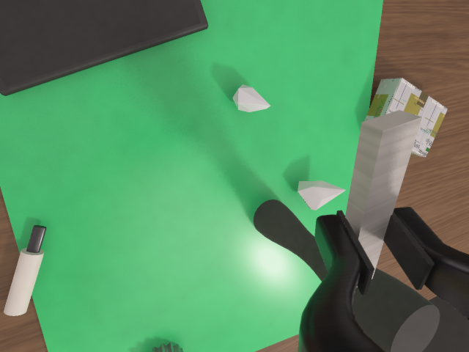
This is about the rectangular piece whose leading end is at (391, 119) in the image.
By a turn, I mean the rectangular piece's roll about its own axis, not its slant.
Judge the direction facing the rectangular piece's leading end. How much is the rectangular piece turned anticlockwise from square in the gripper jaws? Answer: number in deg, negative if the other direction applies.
23
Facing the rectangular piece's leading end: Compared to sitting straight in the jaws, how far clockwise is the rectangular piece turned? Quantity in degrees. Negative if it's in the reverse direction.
-23
